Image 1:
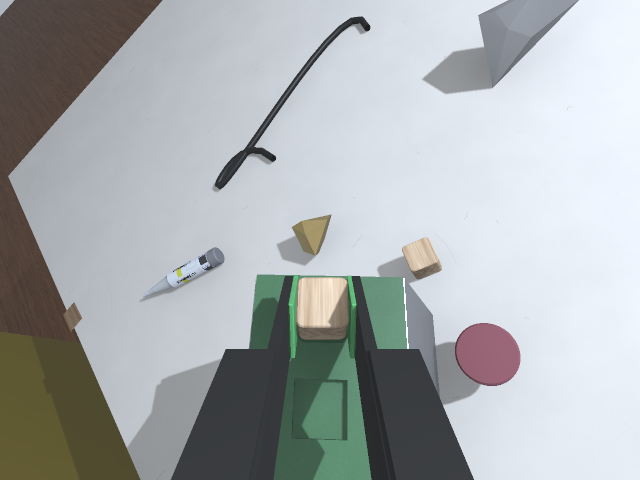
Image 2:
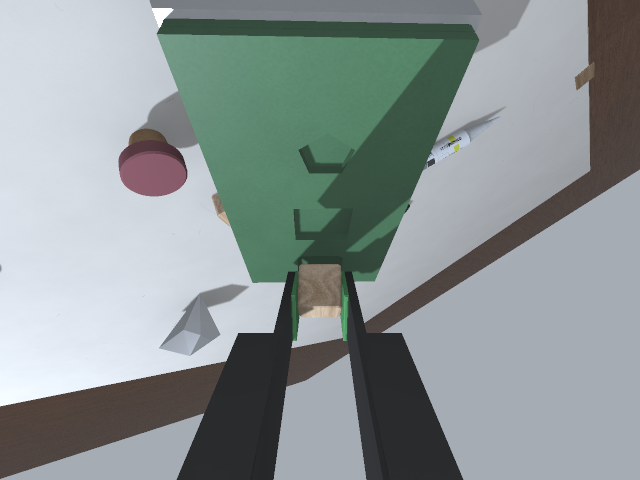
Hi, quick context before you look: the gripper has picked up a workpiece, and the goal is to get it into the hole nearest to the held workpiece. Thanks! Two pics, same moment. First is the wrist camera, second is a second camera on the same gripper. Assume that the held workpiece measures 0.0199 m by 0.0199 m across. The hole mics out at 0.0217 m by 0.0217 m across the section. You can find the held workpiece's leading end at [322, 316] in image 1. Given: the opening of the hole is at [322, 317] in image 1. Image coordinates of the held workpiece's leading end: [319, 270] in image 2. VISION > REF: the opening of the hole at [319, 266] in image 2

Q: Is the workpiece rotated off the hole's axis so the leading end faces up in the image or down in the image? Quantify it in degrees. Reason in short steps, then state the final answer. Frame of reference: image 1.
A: Leading end at [322, 316]
20 mm back along its center line: [322, 301]
If it were straight, that would be at [321, 306]
The difference has a component of 4.5 px up in the image
At about 2.58 px/mm, that's 4.5 / 2.58 = 1.7 mm
Its tail end leans asin(1.7 / 20) = 5° that way, so its leading end points down in the image
=> Down, 5 deg
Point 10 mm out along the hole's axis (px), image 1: [322, 312]
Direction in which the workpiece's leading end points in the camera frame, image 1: [0.00, 0.47, 0.88]
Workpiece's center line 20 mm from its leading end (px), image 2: [319, 311]
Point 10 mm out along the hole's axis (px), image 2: [320, 285]
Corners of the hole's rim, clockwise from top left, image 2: [297, 256], [343, 256], [339, 275], [298, 276]
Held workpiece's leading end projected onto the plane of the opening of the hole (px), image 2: [319, 266]
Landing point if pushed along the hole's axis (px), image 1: [322, 317]
